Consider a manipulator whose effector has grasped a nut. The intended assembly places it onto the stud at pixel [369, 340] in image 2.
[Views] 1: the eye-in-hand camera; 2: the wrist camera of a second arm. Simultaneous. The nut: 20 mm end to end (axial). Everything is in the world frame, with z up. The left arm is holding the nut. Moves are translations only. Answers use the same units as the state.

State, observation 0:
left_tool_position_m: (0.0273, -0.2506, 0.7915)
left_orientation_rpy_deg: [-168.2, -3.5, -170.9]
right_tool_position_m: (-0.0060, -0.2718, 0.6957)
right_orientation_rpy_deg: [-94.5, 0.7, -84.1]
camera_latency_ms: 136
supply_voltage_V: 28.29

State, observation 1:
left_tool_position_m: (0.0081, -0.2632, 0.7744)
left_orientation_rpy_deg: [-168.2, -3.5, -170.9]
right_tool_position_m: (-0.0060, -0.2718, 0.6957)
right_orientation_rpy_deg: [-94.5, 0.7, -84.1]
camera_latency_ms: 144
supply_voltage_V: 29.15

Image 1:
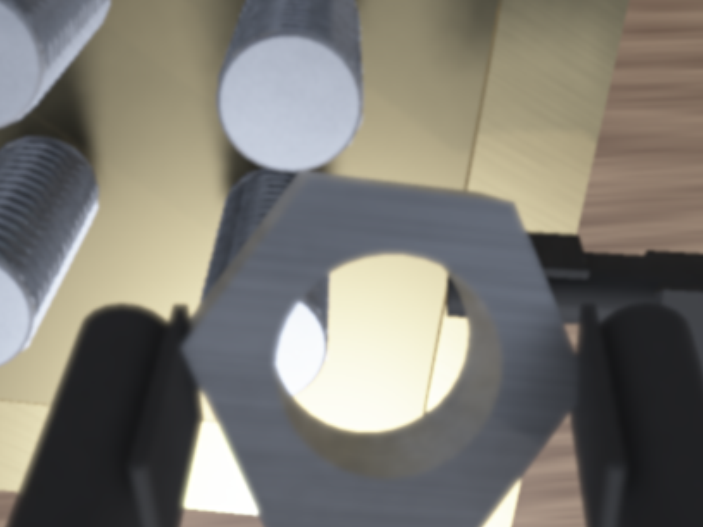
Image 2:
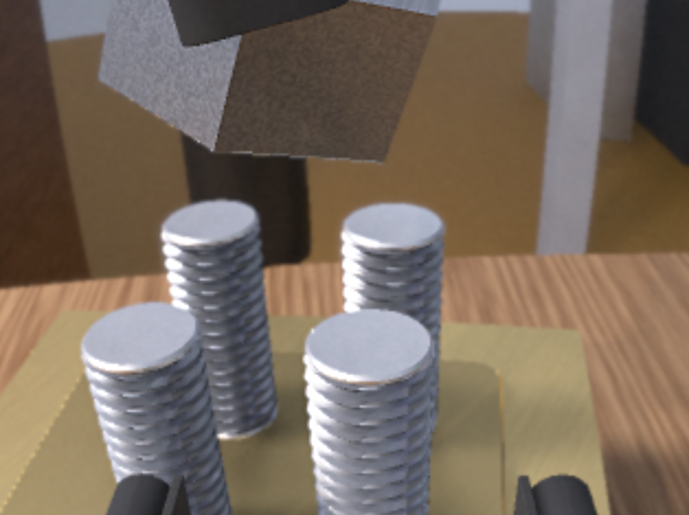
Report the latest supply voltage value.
29.15 V
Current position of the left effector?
(0.0081, -0.2632, 0.7744)
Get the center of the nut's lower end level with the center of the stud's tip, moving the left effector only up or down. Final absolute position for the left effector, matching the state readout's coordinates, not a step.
(0.0081, -0.2632, 0.7247)
